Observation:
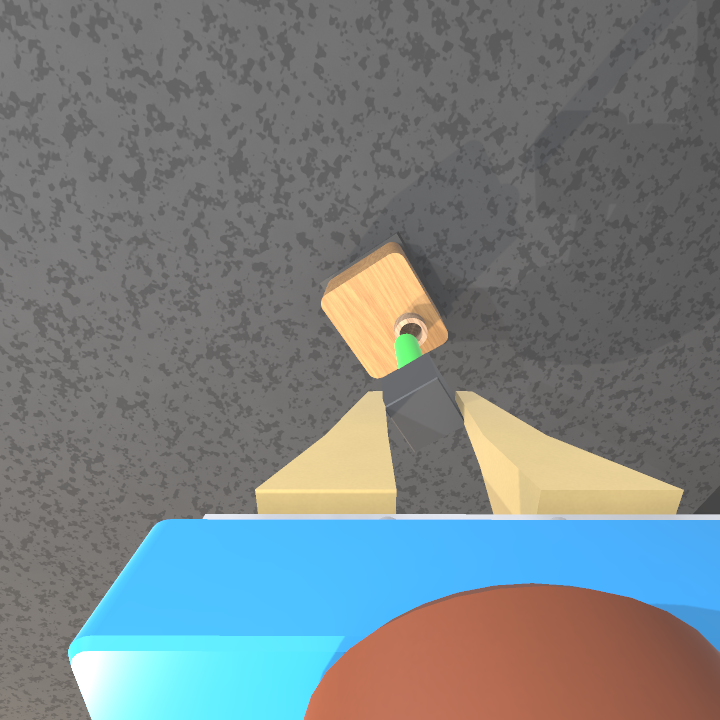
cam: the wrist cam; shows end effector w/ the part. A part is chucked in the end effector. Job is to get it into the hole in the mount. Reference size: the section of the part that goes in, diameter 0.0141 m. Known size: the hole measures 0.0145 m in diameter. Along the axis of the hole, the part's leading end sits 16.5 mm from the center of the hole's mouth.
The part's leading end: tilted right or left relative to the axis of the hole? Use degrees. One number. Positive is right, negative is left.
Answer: -2
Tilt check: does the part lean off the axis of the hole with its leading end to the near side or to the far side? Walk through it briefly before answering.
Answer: If it were straight, the part would be seen about 24° from end-on
It's seen about 18° from end-on
Its rear end leans 24 - 18 = 6° to the near side, so its leading end points to the far side
So: Far side
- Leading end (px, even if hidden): (406, 344)
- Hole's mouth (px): (411, 333)
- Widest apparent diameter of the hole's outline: 23 px
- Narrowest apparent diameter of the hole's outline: 21 px
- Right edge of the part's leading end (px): (414, 342)
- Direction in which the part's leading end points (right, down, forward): [0.01, -0.35, 0.94]
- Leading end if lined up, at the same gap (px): (413, 343)
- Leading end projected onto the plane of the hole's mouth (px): (404, 333)
